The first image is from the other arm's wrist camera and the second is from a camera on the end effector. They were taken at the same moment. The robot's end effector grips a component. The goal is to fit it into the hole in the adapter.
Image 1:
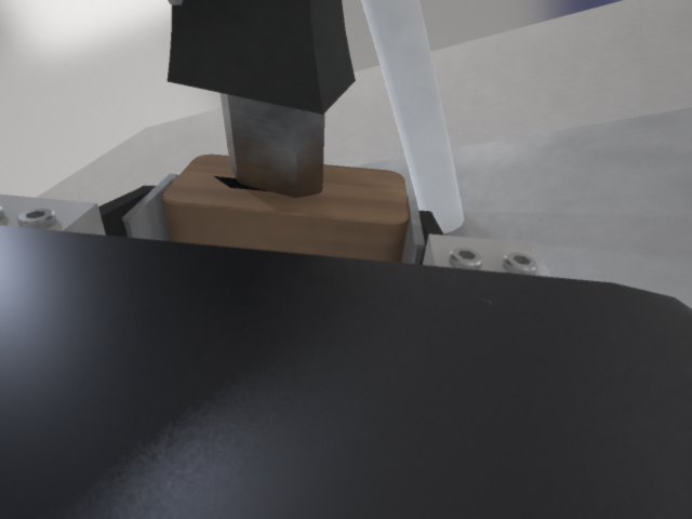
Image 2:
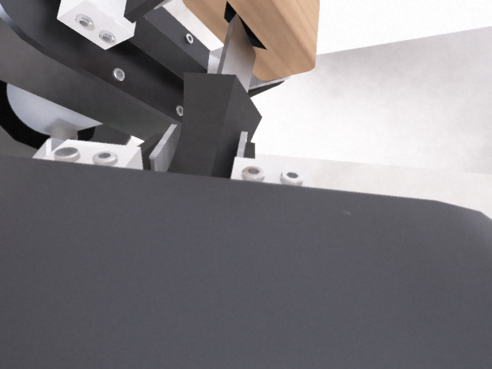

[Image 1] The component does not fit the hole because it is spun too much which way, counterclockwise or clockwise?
clockwise

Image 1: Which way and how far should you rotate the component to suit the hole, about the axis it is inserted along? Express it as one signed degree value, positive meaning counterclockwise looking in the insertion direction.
+15°

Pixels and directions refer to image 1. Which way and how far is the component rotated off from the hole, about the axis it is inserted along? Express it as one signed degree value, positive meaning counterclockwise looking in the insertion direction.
-15°

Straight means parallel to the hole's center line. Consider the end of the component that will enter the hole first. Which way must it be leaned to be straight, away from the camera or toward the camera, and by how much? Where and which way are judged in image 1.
Toward the camera, 7°

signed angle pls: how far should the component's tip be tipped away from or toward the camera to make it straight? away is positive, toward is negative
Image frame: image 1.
-7°

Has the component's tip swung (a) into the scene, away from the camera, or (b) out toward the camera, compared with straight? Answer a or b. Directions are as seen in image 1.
a

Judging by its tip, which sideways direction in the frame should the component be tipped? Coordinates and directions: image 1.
Left

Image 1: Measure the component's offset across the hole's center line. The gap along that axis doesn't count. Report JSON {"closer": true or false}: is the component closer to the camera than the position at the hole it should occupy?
{"closer": true}

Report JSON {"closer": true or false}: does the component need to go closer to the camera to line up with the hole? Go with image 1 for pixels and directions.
{"closer": false}

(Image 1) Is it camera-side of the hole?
Yes.

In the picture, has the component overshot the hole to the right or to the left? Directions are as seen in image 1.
It has overshot to the right.
